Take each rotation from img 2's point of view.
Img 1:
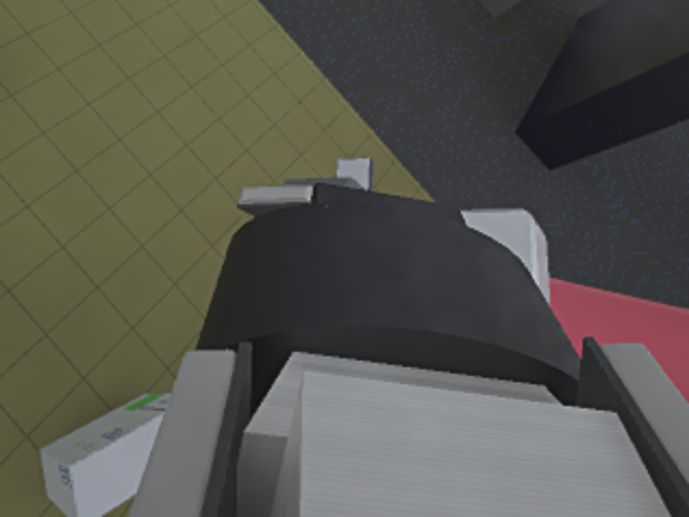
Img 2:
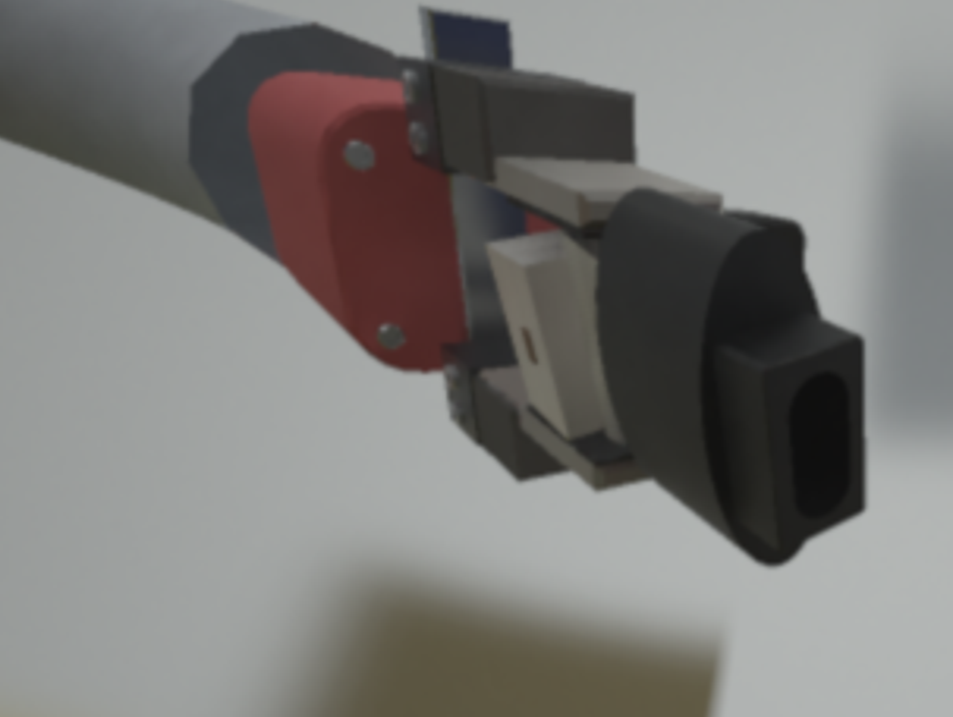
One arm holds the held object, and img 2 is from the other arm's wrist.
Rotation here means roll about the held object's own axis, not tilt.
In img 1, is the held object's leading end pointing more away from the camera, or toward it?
away
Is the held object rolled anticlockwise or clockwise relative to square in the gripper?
anticlockwise
